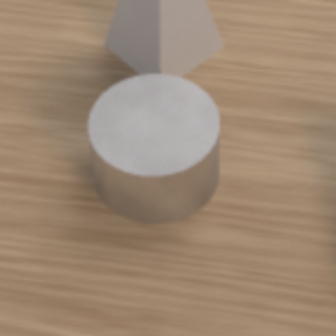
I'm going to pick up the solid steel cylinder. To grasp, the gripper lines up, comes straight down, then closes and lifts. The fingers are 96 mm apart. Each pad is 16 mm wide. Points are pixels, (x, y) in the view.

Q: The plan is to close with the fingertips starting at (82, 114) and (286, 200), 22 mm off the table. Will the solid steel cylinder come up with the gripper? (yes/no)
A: yes
